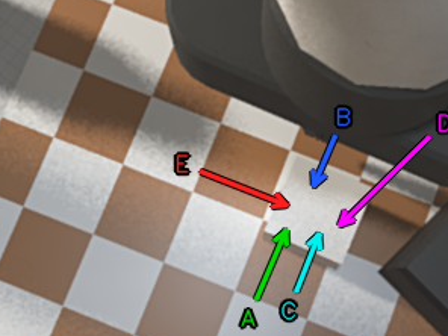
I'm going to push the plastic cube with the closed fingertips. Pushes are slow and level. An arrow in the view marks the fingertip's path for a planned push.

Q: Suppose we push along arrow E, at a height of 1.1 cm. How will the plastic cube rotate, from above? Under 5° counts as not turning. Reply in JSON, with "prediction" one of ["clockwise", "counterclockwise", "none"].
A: {"prediction": "none"}
